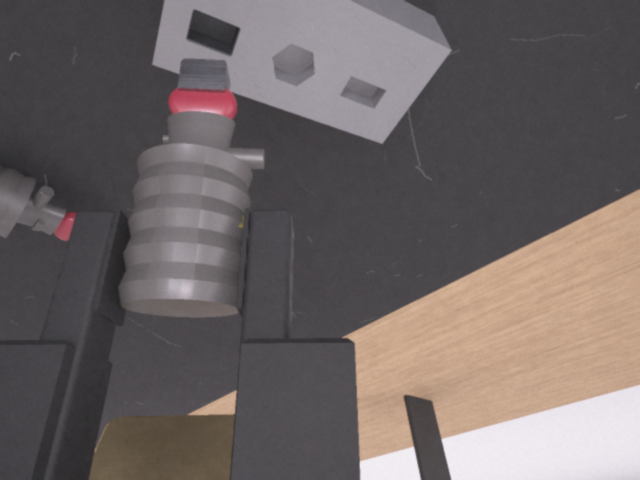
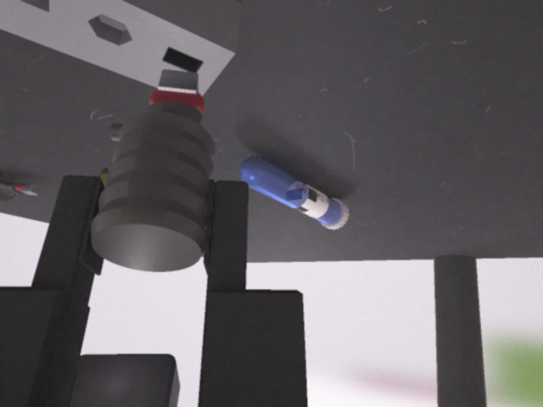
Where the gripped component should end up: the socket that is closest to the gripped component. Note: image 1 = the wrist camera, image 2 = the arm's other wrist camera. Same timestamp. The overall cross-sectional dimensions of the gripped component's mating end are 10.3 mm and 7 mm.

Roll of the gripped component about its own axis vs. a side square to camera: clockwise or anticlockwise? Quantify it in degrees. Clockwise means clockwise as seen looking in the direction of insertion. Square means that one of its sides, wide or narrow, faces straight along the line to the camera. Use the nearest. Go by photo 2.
anticlockwise, 12 deg
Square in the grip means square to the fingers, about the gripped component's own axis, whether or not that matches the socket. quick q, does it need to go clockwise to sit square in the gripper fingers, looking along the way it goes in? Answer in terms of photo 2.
no
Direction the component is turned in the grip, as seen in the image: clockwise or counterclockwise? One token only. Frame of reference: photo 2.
clockwise
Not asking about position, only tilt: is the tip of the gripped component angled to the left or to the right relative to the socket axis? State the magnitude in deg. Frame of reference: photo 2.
0 deg
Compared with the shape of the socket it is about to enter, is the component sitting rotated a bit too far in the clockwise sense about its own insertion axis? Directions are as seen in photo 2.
No
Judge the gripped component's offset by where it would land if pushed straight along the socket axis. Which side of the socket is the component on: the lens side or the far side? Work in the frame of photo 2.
the lens side
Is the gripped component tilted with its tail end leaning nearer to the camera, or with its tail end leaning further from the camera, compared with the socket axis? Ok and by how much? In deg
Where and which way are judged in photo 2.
nearer, 19 deg
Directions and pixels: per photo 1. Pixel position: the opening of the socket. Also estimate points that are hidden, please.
[213, 34]
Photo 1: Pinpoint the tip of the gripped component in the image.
[206, 68]
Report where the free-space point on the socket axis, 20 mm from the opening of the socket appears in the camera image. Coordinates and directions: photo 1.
[208, 81]
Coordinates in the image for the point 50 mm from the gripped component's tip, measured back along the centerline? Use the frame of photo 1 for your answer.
[186, 273]
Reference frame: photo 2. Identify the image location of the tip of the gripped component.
[181, 79]
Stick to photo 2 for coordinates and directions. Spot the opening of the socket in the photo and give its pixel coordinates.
[182, 61]
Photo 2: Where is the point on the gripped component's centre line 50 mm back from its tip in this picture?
[154, 221]
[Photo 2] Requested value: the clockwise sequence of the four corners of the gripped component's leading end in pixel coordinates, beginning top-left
[164, 69], [196, 72], [197, 90], [166, 86]
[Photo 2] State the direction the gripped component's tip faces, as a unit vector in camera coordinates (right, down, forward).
[-0.02, -0.82, 0.57]
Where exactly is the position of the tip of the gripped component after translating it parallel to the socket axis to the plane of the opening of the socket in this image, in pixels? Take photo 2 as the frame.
[186, 54]
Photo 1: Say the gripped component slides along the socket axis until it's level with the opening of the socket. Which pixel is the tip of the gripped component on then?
[209, 48]
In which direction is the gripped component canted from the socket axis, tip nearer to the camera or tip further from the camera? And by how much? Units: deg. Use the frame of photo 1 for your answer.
nearer, 19 deg
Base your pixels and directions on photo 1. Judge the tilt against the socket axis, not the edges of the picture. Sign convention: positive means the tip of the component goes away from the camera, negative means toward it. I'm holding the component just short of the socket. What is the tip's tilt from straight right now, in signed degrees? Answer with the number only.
-19
